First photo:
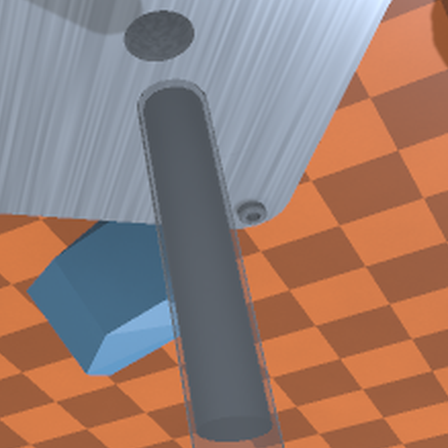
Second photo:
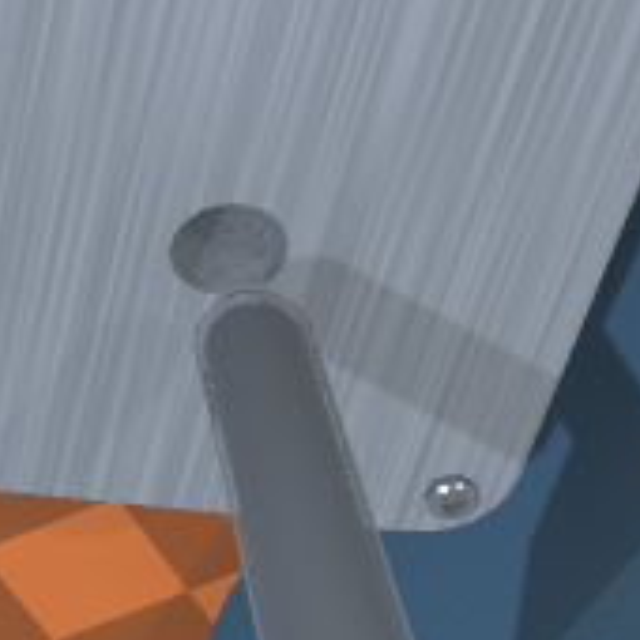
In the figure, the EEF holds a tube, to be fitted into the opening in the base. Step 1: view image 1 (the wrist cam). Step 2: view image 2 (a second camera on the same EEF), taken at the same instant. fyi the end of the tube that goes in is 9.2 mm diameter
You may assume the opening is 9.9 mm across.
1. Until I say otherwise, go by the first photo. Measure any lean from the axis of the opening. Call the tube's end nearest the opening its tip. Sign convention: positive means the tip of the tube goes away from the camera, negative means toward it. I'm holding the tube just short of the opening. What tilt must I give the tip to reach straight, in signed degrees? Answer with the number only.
7
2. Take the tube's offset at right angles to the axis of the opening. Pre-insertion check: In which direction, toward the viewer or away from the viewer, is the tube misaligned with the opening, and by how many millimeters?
Away from the viewer, 1 mm
